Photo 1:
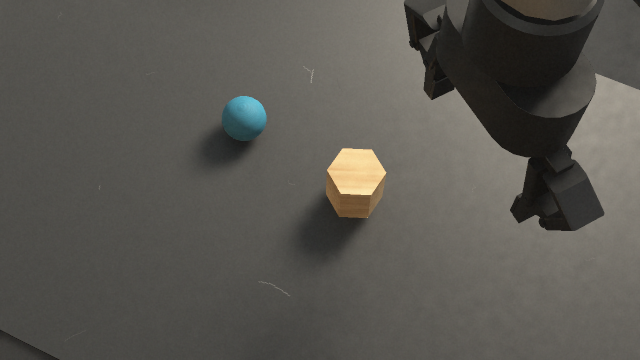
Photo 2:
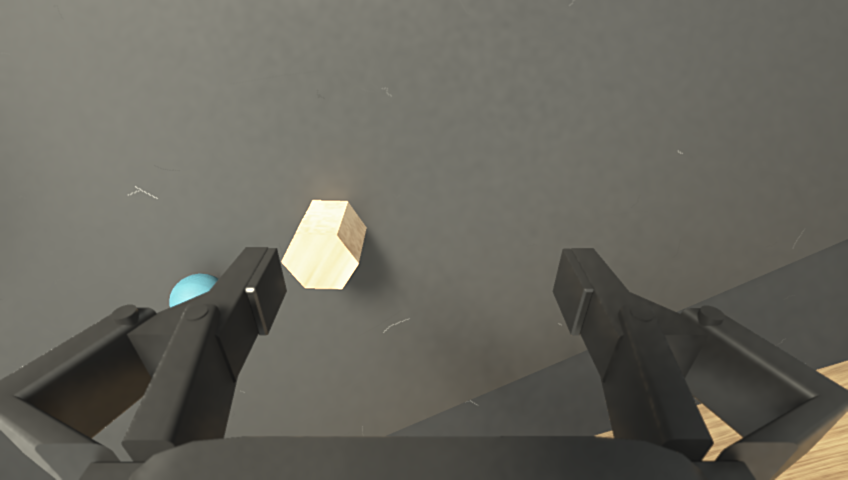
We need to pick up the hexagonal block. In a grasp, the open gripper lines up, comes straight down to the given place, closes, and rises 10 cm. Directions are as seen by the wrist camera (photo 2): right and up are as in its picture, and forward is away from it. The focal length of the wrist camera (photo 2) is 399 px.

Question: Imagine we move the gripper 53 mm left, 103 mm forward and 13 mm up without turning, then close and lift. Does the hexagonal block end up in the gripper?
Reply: Yes.

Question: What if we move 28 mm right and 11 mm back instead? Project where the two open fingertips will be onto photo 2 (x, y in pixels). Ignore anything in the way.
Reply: (376, 272) and (680, 273)

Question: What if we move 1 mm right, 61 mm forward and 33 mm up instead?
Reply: (334, 183) and (513, 184)

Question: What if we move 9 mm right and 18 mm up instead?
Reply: (314, 206) and (588, 207)

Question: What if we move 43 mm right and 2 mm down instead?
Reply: (433, 276) and (706, 276)

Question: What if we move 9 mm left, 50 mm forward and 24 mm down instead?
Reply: (304, 319) and (495, 320)

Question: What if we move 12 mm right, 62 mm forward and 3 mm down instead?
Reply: (358, 266) and (536, 267)

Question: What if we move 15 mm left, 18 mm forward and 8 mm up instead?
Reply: (256, 241) and (493, 241)

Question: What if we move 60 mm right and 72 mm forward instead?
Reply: (465, 258) and (633, 258)
